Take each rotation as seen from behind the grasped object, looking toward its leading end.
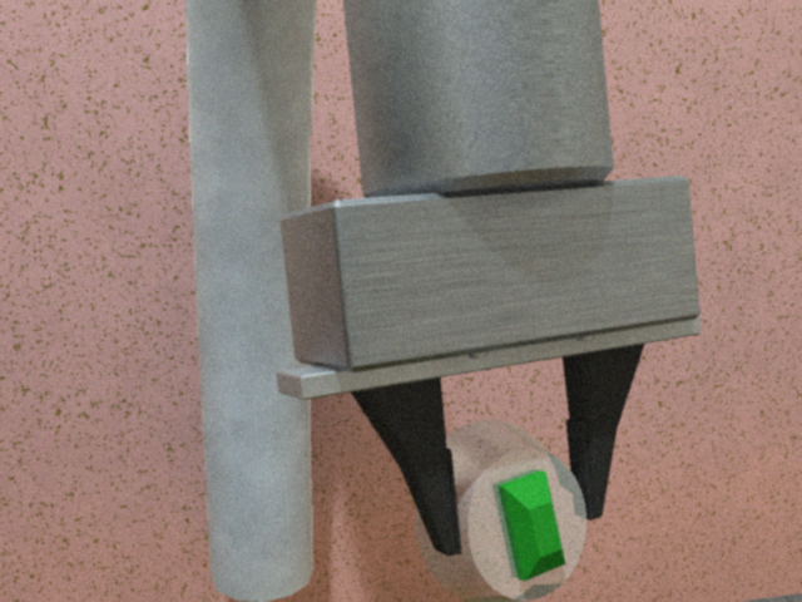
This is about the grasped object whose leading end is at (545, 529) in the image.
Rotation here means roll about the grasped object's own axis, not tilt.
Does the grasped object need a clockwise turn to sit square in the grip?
No
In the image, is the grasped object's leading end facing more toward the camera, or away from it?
Toward
